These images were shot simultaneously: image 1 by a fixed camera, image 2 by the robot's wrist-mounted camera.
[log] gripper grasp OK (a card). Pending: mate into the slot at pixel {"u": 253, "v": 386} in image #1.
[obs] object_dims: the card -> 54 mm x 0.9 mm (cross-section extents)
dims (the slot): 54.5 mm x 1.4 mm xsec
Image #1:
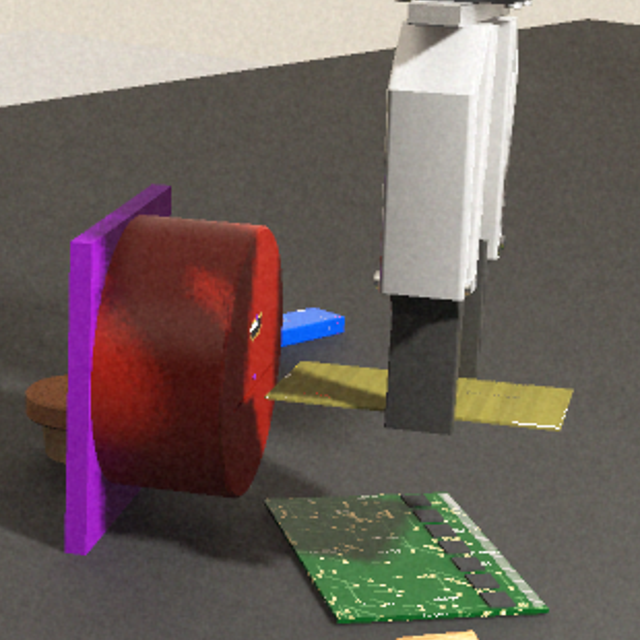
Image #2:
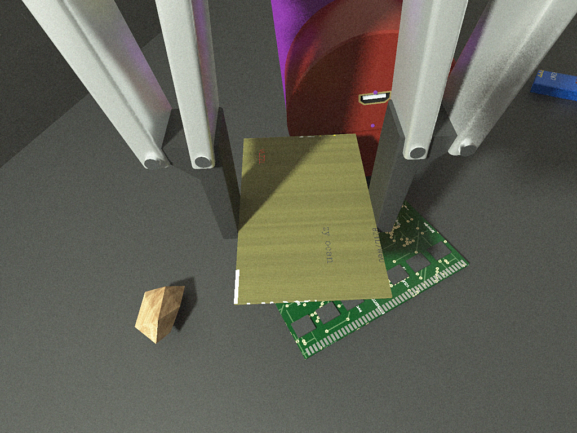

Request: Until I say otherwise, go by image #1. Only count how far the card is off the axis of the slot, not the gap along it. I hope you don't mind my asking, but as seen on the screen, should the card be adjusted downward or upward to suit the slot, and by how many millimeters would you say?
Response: Downward, 3.6 mm

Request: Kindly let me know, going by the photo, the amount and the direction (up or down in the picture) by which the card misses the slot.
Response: Up, 3.6 mm

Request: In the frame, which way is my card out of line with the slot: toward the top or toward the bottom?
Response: top

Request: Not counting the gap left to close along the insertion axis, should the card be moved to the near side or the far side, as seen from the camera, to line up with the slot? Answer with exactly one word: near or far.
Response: far
